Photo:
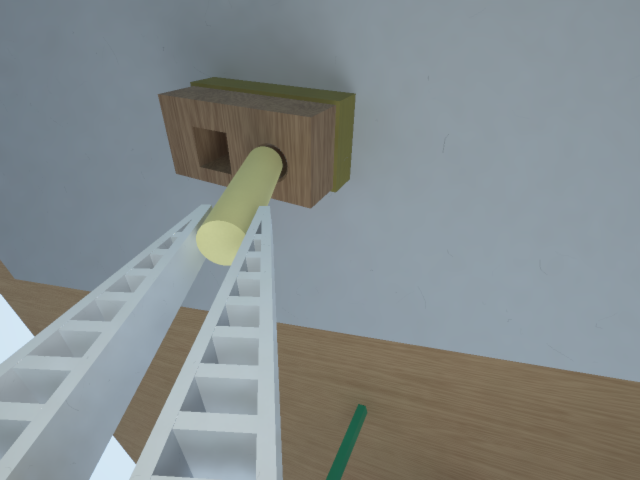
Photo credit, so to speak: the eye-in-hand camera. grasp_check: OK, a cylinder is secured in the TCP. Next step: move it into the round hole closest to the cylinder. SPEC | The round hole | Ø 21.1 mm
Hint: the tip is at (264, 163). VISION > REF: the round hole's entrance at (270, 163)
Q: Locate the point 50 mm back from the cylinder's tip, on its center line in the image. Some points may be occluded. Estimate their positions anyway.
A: (244, 203)

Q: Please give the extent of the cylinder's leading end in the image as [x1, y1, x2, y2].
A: [247, 146, 282, 180]

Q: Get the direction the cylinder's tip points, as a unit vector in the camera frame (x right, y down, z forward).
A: [0.06, -0.55, 0.84]

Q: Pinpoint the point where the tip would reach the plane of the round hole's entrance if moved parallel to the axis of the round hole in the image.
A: (270, 160)

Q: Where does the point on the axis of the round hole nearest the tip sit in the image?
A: (264, 166)

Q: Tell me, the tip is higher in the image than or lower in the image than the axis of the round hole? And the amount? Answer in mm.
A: Higher, 1.5 mm

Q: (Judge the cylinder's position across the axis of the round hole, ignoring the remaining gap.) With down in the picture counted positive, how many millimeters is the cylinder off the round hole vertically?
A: -1.5 mm

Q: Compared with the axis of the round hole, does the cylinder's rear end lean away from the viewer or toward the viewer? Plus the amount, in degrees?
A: Toward, 20°

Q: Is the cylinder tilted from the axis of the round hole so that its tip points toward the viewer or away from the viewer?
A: Away

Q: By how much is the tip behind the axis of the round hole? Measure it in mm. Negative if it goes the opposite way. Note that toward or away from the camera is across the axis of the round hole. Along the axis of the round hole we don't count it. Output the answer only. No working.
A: -1.1
